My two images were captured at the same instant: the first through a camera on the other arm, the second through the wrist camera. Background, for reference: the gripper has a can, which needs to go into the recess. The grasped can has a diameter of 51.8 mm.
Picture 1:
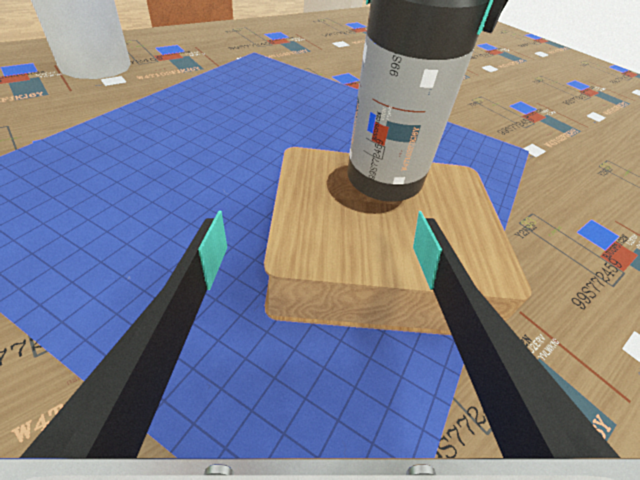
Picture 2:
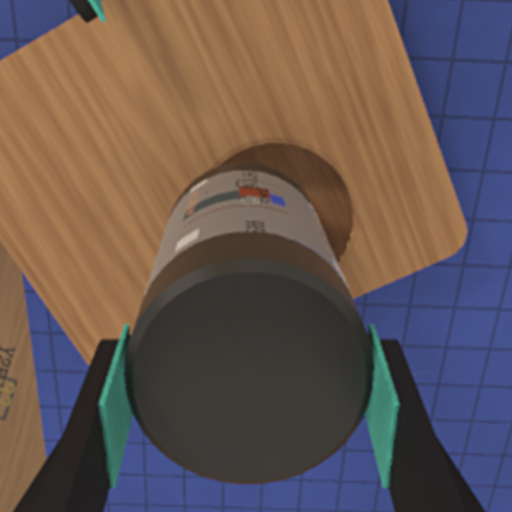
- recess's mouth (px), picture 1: [365, 185]
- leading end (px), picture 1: [385, 176]
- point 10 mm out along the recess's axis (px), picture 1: [368, 174]
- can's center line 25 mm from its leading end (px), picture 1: [392, 145]
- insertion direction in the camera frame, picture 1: [-0.11, 0.68, 0.73]
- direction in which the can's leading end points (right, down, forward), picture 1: [-0.05, 0.63, 0.78]
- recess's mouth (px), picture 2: [274, 224]
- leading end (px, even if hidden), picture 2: [243, 239]
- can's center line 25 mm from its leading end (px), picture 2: [244, 261]
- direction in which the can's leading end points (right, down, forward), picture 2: [-0.02, -0.45, 0.89]
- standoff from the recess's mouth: 12 mm
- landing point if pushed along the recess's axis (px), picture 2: [243, 226]
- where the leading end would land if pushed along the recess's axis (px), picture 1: [380, 190]

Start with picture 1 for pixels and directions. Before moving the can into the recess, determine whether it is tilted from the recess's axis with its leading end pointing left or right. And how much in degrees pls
2° right

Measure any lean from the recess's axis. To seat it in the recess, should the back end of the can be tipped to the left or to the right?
right

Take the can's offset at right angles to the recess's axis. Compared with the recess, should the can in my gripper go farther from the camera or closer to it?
It should go farther from the camera.

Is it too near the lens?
Yes

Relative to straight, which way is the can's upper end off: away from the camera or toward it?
Its upper end is off toward the camera.

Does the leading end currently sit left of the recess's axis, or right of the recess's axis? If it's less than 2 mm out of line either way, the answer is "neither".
right

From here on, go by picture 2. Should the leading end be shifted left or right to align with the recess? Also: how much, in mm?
11 mm right

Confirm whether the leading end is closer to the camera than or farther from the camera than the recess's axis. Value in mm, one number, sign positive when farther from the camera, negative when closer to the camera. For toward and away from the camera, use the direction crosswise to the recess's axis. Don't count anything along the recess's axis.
0
